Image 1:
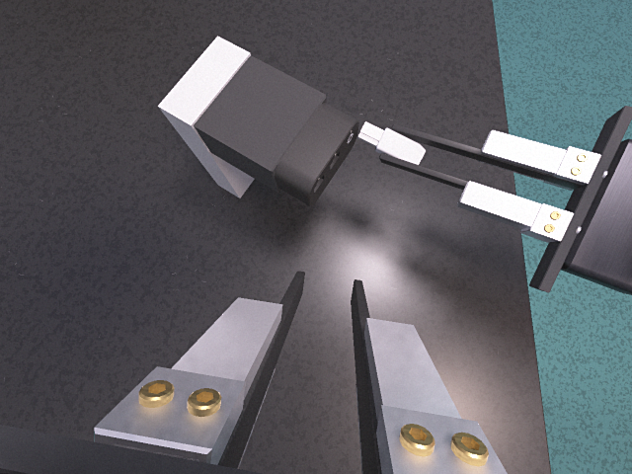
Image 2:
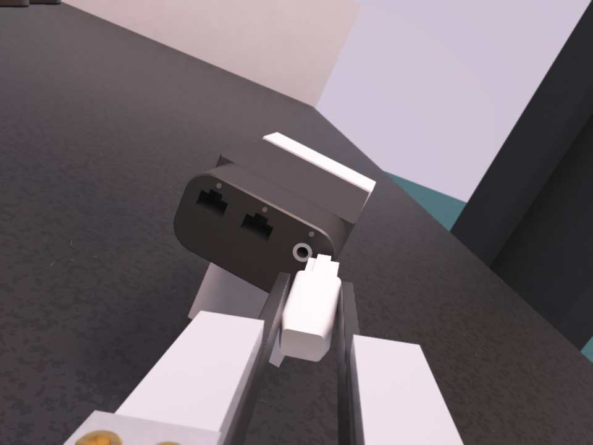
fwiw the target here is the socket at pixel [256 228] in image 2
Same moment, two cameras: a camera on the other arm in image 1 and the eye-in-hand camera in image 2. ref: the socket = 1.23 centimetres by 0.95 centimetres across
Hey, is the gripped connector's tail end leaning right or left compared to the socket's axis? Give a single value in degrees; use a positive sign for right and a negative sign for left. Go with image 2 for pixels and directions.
3

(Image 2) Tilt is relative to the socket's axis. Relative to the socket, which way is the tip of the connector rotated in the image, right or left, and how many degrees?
Left, 3 degrees

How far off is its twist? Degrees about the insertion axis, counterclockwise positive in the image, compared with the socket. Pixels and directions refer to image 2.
+17

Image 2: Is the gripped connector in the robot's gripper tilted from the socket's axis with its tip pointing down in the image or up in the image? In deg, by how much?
Up, 9°

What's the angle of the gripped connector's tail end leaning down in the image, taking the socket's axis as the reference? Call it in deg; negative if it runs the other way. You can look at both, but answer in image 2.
9

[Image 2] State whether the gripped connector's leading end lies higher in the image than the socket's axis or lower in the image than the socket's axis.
Lower

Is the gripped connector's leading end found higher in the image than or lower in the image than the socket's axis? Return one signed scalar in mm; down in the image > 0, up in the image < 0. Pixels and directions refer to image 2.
13

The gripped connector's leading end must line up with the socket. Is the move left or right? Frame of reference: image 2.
Left

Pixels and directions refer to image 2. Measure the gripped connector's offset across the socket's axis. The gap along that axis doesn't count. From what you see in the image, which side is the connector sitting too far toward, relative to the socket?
The right

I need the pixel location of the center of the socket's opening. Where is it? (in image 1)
x=334, y=160

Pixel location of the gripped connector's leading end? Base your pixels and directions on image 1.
x=361, y=130

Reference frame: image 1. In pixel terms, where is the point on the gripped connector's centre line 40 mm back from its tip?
x=411, y=154

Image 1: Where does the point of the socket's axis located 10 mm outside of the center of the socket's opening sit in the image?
x=347, y=167

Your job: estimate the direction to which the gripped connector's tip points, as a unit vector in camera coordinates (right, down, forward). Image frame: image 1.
[-0.89, -0.45, 0.02]

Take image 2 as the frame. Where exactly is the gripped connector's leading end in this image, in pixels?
x=323, y=267

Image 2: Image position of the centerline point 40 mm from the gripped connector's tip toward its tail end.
x=305, y=331

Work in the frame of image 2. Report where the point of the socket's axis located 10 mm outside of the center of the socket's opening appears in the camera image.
x=248, y=235

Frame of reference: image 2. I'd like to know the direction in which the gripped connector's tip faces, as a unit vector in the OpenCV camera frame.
[0.19, -0.41, 0.89]

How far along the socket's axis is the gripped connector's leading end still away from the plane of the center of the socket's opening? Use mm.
3 mm

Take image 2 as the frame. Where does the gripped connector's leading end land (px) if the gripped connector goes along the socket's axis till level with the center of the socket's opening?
x=324, y=264

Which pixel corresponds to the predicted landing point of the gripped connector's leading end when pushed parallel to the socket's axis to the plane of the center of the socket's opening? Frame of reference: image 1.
x=357, y=127

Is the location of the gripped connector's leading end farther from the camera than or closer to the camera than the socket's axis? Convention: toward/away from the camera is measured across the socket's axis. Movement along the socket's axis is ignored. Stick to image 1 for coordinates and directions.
Farther

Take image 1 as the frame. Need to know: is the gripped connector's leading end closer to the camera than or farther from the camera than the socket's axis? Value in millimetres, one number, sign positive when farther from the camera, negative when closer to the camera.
14
